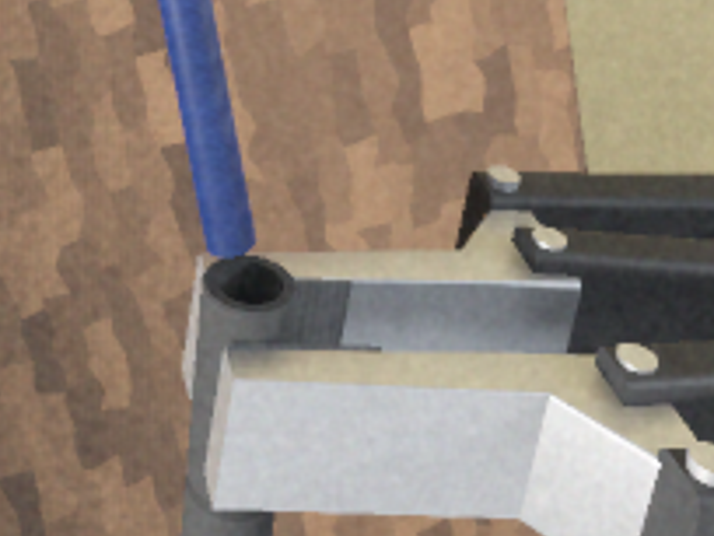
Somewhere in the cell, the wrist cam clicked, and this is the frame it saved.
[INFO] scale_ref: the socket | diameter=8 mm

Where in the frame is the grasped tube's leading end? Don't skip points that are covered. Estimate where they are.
(231, 243)
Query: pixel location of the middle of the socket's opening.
(250, 282)
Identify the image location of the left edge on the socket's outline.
(216, 278)
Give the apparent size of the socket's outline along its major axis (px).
67
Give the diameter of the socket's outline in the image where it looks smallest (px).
42
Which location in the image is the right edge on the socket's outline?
(283, 286)
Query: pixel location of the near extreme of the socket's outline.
(248, 304)
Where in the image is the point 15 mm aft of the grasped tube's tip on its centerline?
(209, 128)
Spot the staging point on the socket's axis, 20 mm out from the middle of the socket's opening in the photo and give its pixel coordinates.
(264, 131)
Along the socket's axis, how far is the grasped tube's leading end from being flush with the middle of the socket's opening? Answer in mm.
3.2 mm
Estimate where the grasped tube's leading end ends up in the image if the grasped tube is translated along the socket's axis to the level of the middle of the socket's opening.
(229, 266)
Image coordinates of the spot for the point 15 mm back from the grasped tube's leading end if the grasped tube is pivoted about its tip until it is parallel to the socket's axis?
(241, 131)
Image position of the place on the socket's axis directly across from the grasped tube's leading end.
(252, 258)
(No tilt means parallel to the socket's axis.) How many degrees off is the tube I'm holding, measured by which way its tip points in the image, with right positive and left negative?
14.4°
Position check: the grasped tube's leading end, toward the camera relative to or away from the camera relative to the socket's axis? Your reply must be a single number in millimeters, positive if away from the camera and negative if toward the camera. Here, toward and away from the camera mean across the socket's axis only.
+2.6
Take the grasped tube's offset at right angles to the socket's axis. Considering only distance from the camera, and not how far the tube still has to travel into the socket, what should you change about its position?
Move it closer to the camera
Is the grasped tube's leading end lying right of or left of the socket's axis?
left
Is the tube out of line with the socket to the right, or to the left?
left
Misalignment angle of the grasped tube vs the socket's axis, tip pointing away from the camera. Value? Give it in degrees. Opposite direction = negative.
-3.2
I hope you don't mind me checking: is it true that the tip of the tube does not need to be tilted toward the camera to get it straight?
Yes
